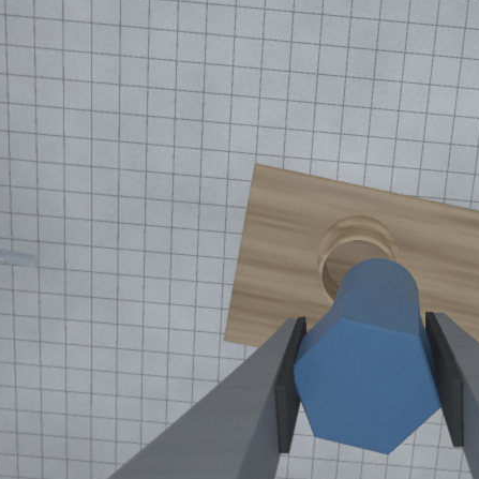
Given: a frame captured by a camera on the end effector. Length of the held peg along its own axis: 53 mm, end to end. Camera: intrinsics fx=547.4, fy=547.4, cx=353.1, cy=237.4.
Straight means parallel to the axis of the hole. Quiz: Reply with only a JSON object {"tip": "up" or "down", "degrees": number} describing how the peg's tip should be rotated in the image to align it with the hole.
{"tip": "down", "degrees": 3}
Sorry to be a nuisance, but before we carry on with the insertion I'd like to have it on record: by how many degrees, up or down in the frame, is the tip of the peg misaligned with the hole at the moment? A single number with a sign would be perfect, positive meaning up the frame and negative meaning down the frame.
+3°
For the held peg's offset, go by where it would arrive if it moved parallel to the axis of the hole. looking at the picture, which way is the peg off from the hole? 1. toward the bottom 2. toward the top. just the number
2
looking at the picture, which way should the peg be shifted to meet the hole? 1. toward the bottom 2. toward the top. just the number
1
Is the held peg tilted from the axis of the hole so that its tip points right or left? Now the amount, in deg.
Right, 5 degrees
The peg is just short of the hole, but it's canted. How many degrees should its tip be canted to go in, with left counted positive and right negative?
+5°
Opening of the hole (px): (358, 275)
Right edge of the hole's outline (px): (394, 275)
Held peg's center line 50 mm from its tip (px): (366, 380)
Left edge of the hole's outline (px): (322, 275)
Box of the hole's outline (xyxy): [322, 240, 394, 310]
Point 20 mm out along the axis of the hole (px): (358, 293)
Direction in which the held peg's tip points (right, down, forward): [0.09, -0.24, 0.97]
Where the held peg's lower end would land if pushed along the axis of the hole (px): (376, 273)
